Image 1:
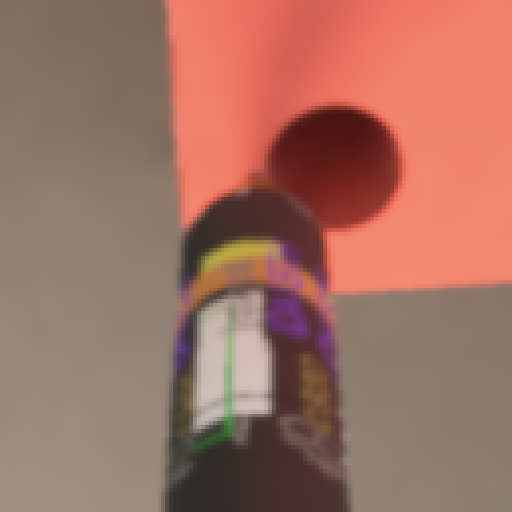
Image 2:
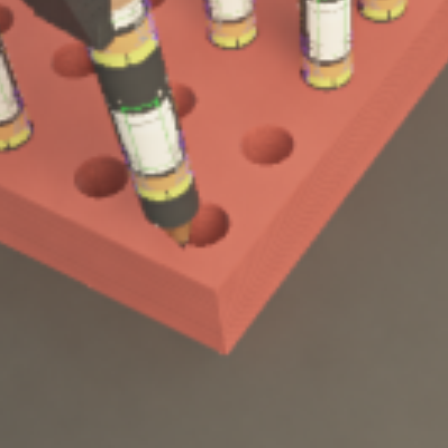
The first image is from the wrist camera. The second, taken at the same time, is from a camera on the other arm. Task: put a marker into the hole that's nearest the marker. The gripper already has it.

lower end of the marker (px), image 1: [254, 176]
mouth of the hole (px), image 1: [334, 170]
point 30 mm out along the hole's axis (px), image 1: [367, 284]
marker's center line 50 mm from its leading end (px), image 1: [255, 390]
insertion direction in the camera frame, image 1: [-0.10, -0.46, 0.88]
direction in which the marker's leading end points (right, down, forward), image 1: [-0.02, -0.47, 0.88]
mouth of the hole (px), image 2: [201, 224]
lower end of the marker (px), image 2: [183, 246]
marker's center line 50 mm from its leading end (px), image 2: [150, 136]
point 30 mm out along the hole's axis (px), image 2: [189, 155]
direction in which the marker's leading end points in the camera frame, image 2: [0.03, 0.44, 0.90]
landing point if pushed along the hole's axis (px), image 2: [183, 246]
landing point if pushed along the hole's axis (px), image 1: [254, 176]

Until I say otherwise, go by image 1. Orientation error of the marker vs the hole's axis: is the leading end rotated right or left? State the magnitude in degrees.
right, 4.4°

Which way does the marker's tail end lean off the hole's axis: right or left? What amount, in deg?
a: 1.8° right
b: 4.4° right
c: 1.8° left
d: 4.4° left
d

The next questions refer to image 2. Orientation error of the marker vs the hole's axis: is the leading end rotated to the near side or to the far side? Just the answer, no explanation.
far side

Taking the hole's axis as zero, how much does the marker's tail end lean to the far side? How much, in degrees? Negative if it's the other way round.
-3.3
